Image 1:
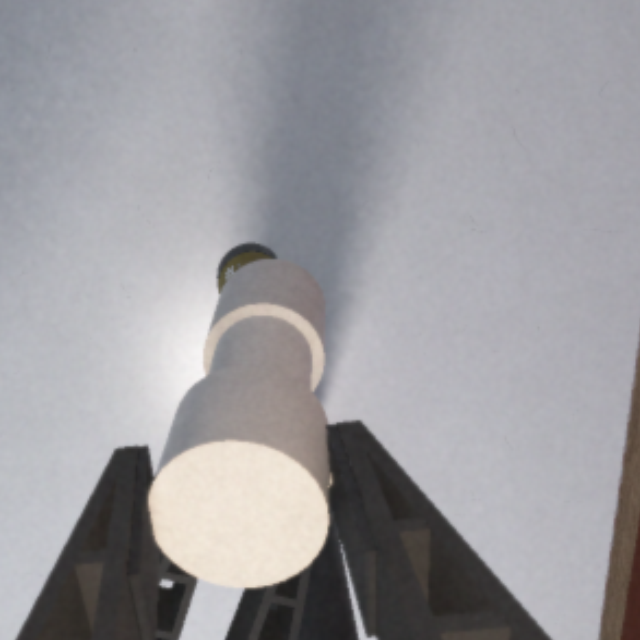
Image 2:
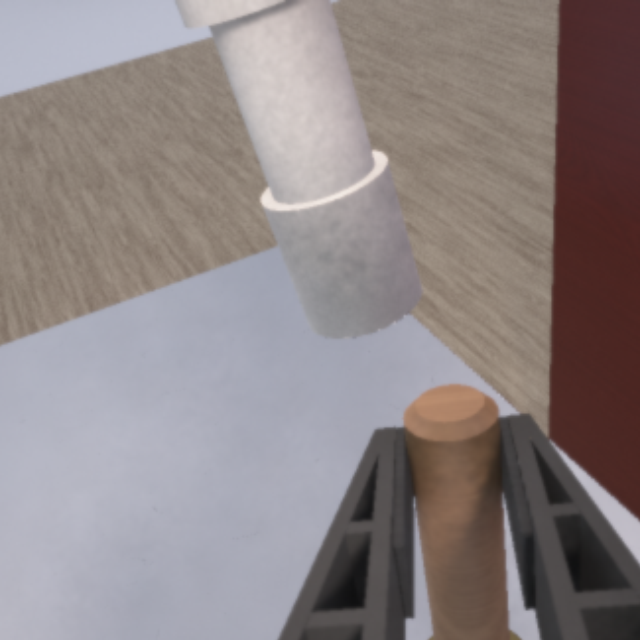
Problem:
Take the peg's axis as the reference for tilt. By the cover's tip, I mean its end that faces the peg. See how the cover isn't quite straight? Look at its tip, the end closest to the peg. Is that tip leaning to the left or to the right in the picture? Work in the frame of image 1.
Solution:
Right
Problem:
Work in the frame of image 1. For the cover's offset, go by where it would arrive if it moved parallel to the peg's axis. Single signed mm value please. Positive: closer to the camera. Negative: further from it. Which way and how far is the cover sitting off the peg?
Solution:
33.2
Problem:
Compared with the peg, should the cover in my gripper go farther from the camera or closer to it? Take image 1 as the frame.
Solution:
It should go farther from the camera.
